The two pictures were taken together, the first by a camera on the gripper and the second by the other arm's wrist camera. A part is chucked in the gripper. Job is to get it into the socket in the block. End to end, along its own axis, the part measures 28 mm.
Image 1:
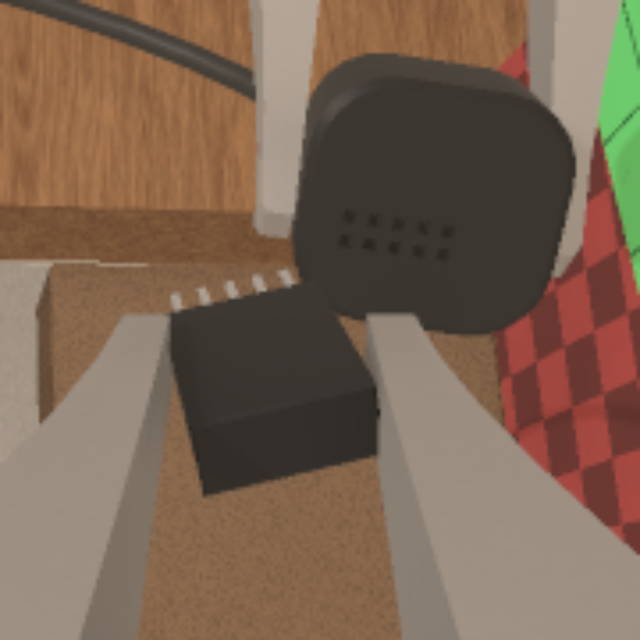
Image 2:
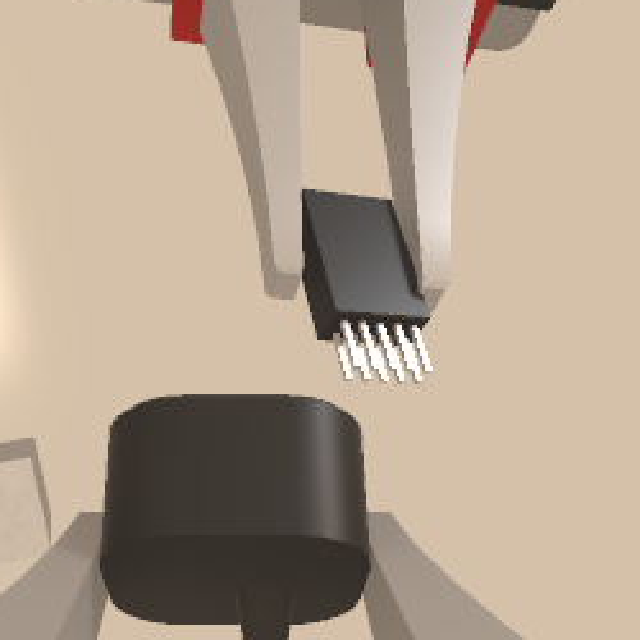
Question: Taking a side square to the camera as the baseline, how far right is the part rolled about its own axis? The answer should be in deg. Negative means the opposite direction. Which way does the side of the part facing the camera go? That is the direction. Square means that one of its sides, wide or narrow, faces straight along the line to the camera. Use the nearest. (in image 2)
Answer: 35.9

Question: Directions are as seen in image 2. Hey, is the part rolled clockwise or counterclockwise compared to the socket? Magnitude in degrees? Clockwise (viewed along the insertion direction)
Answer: Counterclockwise, 18.6°

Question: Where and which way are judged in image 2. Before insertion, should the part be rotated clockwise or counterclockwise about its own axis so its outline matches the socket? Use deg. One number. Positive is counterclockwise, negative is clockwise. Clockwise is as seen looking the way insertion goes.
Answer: -18.6

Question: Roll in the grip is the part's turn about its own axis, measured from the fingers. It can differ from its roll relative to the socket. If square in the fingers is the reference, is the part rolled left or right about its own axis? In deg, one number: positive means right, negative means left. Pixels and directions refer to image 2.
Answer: 9.5

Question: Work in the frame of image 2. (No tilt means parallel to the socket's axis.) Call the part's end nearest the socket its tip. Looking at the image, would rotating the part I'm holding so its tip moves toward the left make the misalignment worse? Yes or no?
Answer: No

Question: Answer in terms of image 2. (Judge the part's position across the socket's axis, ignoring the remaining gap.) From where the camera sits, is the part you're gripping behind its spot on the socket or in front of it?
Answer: Behind
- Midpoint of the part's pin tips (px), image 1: [231, 298]
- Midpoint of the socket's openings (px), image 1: [397, 237]
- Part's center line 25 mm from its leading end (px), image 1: [281, 420]
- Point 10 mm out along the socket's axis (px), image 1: [407, 267]
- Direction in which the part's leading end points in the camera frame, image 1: [-0.16, -0.37, 0.91]
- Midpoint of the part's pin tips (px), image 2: [388, 375]
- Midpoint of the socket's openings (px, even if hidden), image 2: [262, 465]
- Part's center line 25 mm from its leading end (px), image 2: [343, 226]
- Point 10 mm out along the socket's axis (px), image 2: [261, 392]
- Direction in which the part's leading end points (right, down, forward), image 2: [0.17, 0.88, -0.44]
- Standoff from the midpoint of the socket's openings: 15.0 mm
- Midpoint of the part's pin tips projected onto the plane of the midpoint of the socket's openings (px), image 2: [397, 480]
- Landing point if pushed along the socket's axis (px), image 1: [235, 249]
